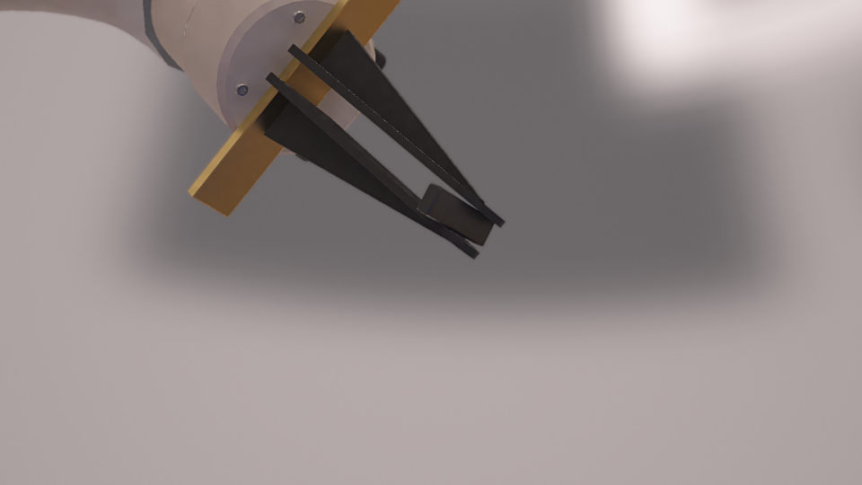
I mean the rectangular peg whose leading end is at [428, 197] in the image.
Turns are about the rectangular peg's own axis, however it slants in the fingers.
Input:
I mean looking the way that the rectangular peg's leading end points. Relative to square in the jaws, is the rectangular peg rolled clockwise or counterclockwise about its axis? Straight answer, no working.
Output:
Clockwise
